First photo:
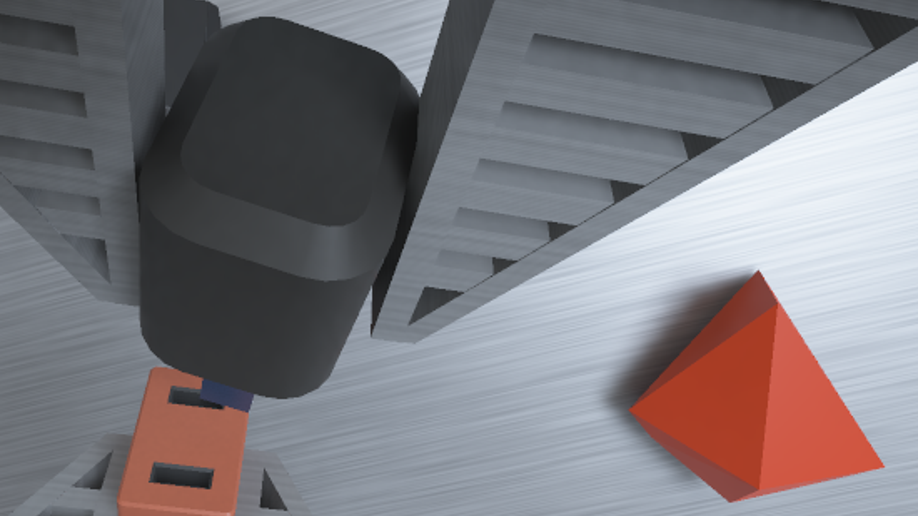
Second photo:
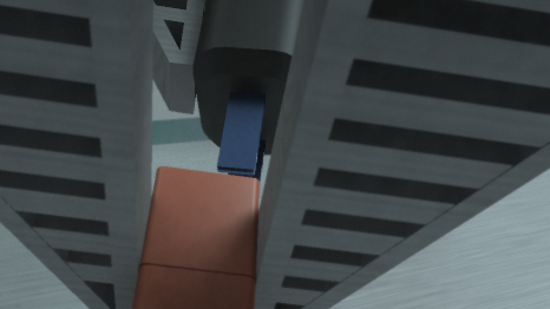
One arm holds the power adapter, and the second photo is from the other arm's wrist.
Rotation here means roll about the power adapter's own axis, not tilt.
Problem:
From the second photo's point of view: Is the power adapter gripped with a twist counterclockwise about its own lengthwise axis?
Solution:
yes

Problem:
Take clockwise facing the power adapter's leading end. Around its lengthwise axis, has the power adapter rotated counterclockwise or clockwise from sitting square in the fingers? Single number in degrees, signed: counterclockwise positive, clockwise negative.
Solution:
+9
